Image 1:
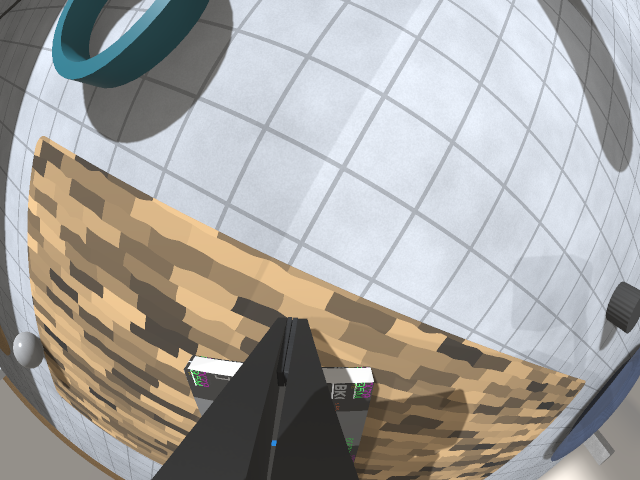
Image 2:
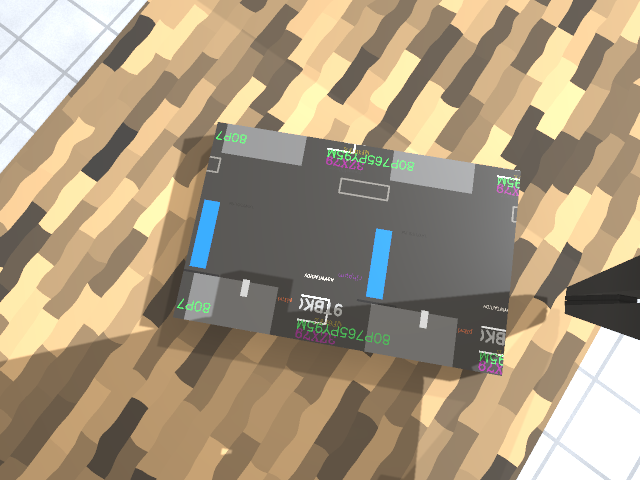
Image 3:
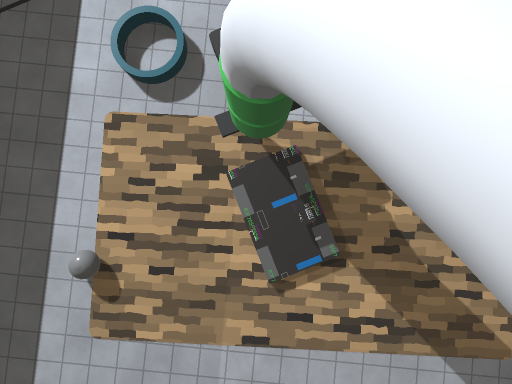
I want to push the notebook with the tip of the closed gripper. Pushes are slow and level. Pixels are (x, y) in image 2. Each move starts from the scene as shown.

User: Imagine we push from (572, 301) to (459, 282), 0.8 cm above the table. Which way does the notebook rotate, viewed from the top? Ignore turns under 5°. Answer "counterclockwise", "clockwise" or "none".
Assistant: none

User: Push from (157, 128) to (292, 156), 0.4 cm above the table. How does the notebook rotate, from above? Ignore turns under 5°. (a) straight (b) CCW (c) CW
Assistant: c

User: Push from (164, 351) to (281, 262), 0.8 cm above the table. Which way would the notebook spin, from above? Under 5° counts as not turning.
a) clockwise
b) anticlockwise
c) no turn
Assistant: a

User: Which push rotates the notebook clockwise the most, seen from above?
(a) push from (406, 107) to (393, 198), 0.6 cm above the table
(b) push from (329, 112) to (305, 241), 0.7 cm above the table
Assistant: (a)

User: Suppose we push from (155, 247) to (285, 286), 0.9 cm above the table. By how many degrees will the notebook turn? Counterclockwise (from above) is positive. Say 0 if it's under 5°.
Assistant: 10

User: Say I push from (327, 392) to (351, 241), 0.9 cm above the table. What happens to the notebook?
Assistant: It slides along with almost no turn.

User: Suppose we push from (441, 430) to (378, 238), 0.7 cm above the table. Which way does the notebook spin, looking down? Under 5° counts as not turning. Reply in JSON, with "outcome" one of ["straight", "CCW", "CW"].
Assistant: {"outcome": "CCW"}

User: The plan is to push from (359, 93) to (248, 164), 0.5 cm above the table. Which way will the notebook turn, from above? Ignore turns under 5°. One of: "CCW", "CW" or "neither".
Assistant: CCW

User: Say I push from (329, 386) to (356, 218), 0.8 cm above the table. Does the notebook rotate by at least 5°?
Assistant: No.

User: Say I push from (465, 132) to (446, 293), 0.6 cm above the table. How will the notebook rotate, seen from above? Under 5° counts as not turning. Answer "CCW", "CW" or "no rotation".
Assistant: CW

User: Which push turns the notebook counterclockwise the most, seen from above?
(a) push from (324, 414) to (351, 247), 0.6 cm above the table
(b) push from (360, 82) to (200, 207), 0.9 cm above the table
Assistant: (b)

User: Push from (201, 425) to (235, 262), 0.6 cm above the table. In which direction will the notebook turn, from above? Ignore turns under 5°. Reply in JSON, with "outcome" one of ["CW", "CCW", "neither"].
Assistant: {"outcome": "CW"}

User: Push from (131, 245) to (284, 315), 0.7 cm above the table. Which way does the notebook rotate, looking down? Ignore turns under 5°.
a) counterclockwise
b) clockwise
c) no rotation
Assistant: a
